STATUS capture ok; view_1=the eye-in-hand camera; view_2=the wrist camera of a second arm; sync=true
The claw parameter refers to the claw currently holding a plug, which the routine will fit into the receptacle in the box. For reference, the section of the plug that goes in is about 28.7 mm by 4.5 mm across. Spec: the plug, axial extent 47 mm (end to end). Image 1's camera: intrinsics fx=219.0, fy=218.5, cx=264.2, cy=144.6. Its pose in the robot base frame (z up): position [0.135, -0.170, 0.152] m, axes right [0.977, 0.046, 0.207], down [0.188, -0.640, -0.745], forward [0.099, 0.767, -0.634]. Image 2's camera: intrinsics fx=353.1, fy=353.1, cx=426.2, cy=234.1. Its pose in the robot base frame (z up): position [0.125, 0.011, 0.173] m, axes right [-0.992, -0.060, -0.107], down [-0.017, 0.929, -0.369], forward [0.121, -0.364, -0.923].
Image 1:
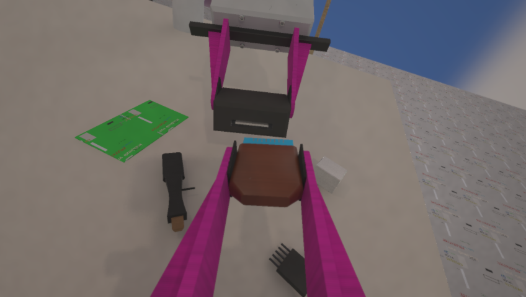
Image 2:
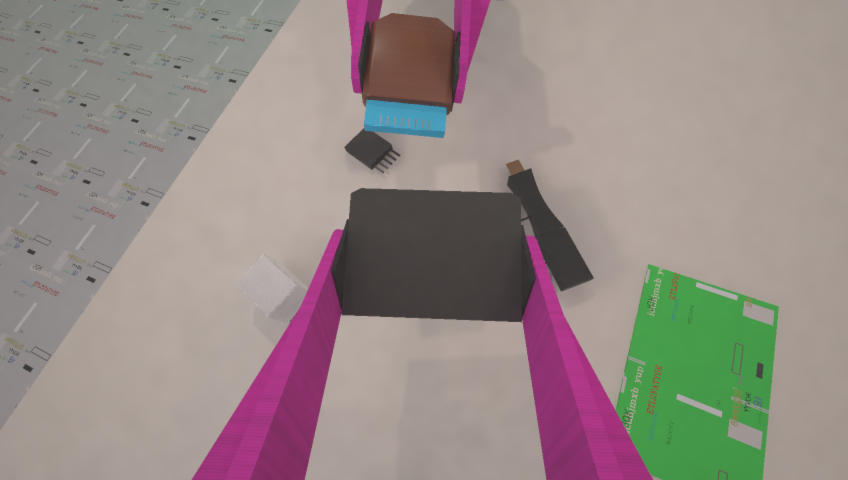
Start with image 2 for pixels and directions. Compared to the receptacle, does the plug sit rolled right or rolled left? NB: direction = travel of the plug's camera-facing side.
Right
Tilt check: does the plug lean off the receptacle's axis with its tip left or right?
Left
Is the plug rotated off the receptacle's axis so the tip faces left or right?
Left
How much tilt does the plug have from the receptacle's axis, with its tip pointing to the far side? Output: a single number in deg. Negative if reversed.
-4
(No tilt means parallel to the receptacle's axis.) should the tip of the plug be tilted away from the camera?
yes
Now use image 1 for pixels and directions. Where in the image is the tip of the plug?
(268, 141)
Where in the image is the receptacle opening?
(251, 124)
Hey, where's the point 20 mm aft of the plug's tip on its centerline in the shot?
(267, 161)
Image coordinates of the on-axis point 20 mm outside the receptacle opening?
(250, 137)
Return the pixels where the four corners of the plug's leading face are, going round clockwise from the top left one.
(244, 137), (292, 139), (292, 146), (244, 143)
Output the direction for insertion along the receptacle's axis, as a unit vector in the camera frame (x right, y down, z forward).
[0.00, -0.48, 0.88]
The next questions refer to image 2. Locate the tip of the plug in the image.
(404, 131)
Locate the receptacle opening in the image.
(433, 199)
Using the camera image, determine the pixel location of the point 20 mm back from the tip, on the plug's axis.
(409, 82)
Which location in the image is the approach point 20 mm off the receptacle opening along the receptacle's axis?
(435, 145)
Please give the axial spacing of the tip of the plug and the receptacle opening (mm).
24
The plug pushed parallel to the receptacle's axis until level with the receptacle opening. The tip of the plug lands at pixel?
(401, 198)
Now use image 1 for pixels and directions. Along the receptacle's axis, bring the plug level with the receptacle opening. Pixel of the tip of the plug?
(267, 125)
